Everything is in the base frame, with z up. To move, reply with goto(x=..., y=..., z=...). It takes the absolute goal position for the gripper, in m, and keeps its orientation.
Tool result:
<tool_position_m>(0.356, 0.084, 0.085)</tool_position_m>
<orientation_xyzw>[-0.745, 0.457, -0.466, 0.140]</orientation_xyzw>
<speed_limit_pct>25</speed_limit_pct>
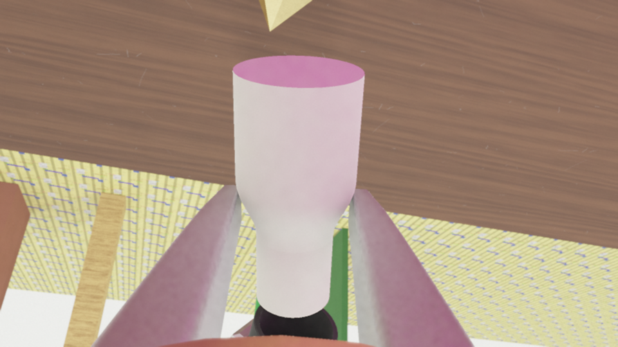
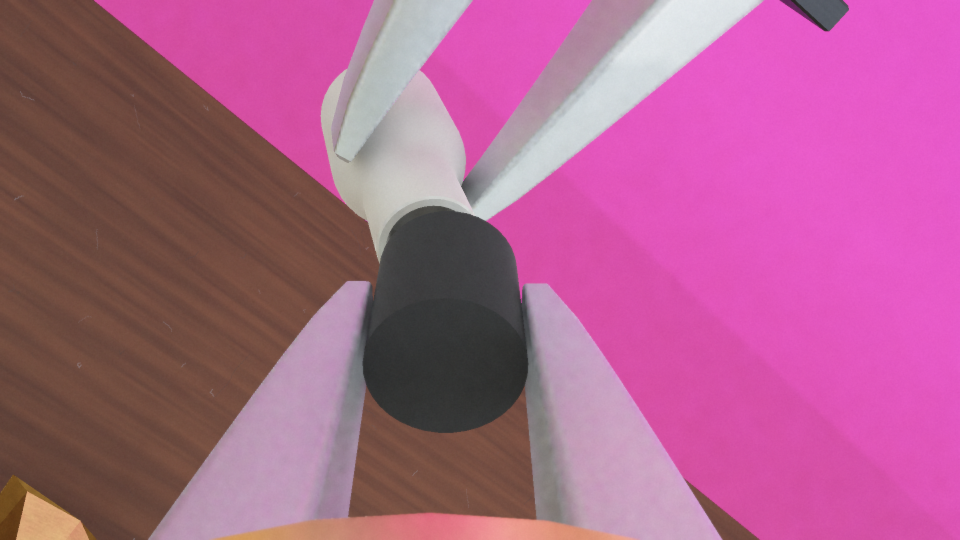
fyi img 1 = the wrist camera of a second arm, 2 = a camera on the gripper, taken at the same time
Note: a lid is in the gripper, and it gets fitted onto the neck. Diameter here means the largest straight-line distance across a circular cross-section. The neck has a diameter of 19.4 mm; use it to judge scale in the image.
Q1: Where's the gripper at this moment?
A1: (0.356, 0.084, 0.085)
